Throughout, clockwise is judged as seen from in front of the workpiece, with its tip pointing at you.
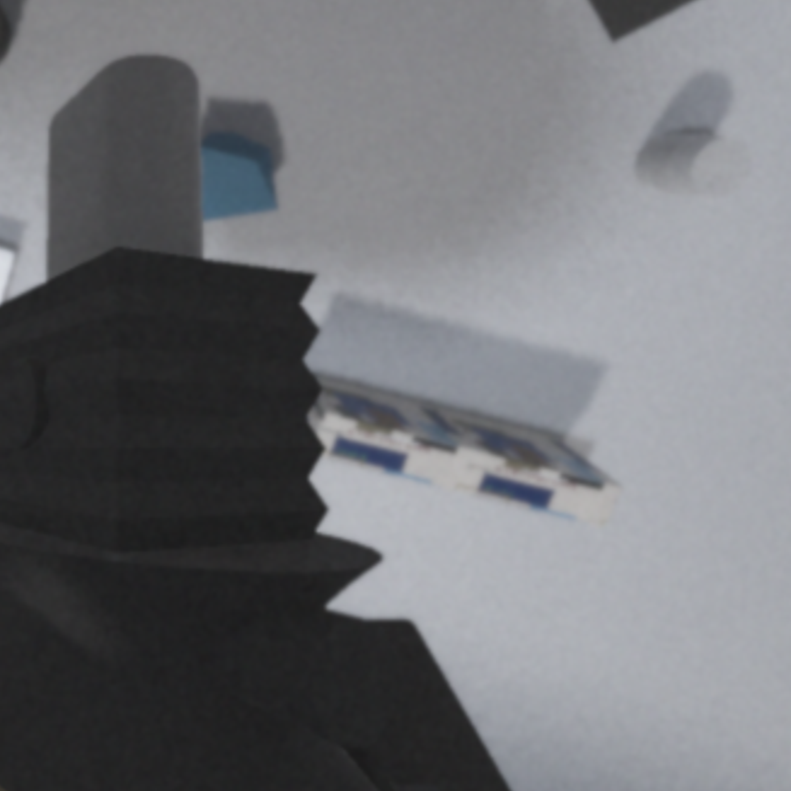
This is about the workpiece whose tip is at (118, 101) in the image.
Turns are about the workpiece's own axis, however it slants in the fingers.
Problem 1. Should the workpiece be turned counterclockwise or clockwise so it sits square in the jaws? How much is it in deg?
Clockwise, 28°
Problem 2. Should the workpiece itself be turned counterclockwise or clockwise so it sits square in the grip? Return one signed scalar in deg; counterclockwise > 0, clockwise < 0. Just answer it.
-28
